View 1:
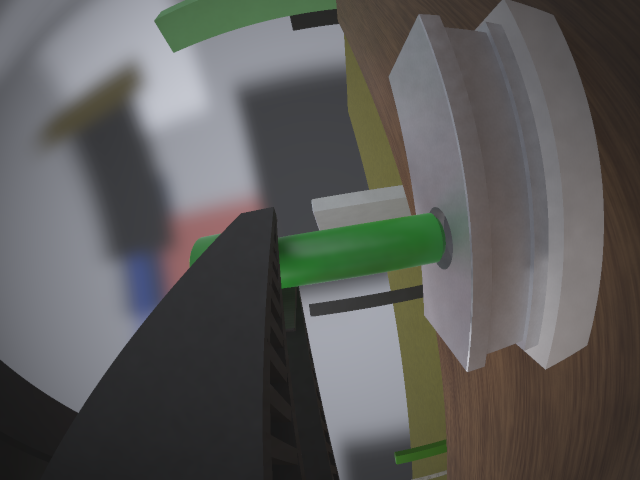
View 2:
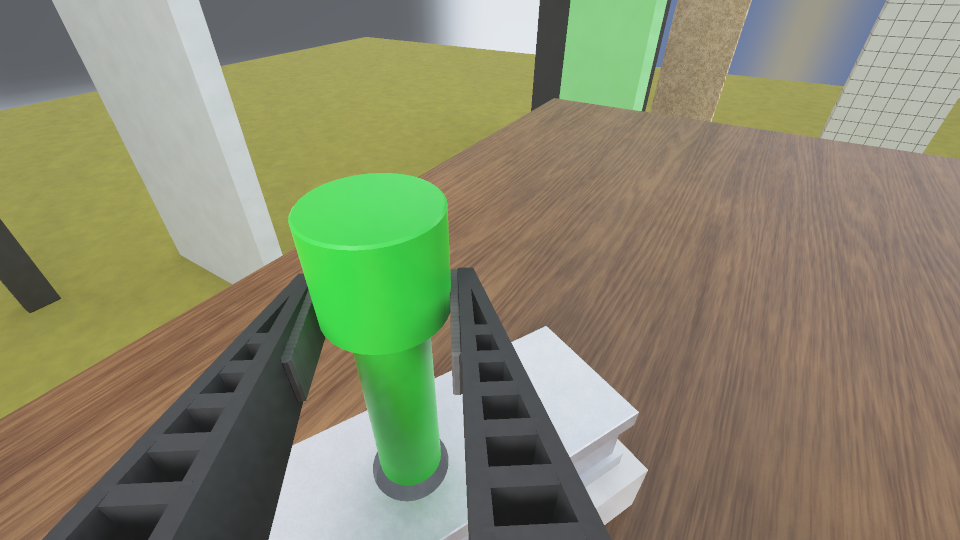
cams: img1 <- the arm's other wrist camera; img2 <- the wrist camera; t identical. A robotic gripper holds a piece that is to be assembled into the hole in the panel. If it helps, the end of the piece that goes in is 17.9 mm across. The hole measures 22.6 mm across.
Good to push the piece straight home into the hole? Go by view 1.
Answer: Yes. It's lined up and straight, so guide it straight in.
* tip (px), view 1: (437, 236)
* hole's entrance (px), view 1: (439, 238)
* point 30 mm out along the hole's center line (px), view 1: (357, 252)
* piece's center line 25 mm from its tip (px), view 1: (371, 248)
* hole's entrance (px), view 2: (411, 462)
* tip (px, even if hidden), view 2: (411, 459)
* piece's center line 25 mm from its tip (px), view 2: (403, 408)
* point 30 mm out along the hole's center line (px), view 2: (400, 400)
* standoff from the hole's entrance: 0.2 mm
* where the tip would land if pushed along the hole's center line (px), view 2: (411, 459)
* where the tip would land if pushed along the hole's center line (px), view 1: (438, 236)
